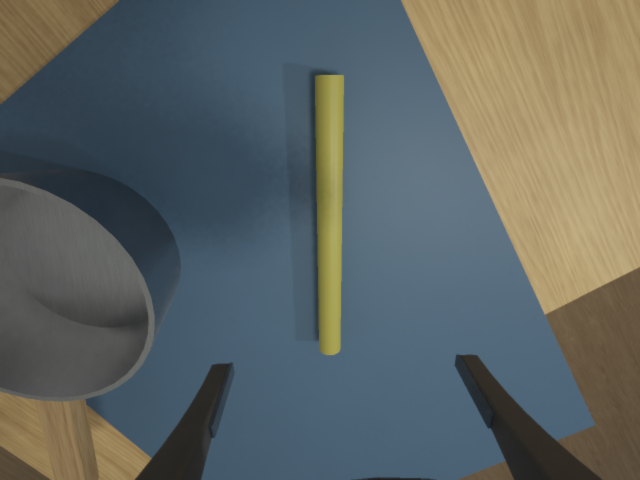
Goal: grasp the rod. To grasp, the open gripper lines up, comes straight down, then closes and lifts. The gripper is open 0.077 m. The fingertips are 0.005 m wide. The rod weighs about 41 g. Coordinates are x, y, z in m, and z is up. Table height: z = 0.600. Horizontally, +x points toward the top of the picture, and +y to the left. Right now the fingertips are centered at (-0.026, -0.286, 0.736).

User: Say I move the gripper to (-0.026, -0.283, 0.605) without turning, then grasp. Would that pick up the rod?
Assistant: Yes.

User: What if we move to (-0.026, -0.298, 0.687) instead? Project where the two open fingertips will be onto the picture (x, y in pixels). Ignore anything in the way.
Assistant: (283, 294) and (443, 288)

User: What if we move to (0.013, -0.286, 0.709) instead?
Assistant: (240, 234) and (443, 227)
